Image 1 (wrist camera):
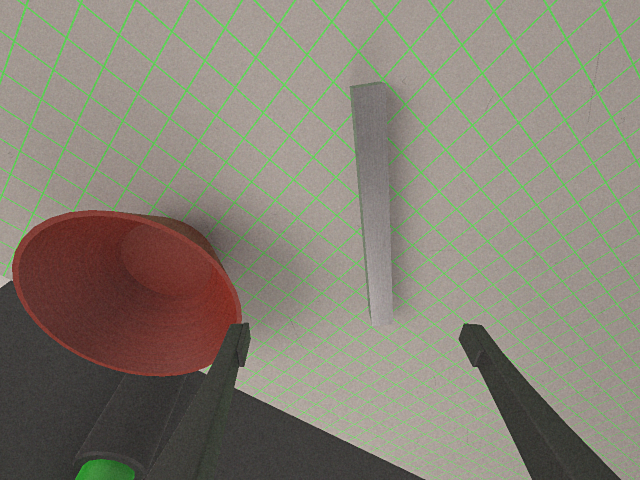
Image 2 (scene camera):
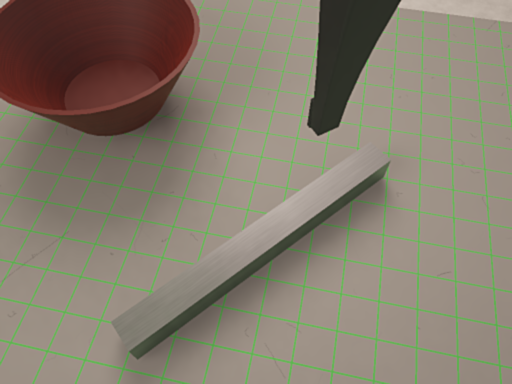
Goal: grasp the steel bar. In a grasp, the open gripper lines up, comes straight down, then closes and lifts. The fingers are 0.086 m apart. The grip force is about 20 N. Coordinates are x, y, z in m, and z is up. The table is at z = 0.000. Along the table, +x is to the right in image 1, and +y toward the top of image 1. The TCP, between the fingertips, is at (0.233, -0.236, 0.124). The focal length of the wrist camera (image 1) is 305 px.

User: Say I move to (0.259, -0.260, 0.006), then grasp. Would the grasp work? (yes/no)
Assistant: yes

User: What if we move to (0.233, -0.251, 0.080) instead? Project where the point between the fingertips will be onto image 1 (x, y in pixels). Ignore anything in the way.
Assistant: (345, 290)
